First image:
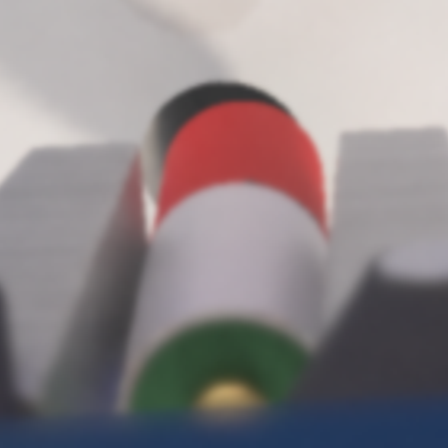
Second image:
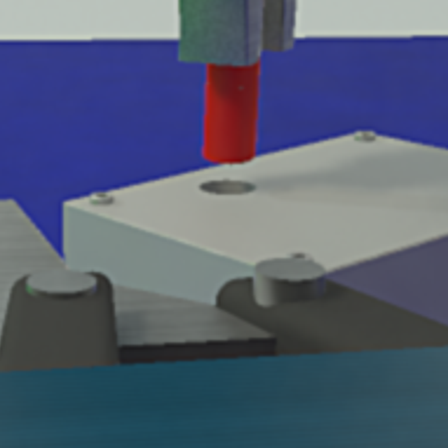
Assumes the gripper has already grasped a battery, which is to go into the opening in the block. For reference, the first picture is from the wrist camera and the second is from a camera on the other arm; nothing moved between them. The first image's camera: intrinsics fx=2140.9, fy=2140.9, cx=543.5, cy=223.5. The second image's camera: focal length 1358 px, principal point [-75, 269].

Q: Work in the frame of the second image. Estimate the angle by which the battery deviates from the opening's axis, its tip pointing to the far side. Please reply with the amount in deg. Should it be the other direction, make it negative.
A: 4
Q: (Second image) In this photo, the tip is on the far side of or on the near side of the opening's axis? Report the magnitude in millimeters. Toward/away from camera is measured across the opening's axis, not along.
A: 2.0 mm to the near side
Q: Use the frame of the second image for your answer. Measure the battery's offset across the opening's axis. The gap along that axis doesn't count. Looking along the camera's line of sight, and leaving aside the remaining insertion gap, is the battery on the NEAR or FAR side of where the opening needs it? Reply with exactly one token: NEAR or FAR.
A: NEAR
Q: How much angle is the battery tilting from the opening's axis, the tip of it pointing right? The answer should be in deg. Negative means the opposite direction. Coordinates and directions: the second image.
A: -1
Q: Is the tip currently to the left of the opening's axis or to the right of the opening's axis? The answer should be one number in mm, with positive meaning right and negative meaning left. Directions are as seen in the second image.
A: 0.1
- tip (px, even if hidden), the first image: [244, 177]
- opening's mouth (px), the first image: [225, 163]
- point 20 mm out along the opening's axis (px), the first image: [200, 258]
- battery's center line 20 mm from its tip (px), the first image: [239, 266]
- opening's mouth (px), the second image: [227, 187]
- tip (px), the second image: [229, 157]
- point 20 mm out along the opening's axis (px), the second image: [230, 92]
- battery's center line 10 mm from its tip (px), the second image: [231, 110]
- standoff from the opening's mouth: 6.9 mm
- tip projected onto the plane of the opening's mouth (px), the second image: [228, 189]
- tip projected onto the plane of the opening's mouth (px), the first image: [251, 148]
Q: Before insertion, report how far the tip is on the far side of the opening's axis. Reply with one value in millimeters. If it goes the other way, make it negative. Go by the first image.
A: -1.5
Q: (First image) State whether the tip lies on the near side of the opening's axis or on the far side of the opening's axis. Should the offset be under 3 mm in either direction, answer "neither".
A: neither
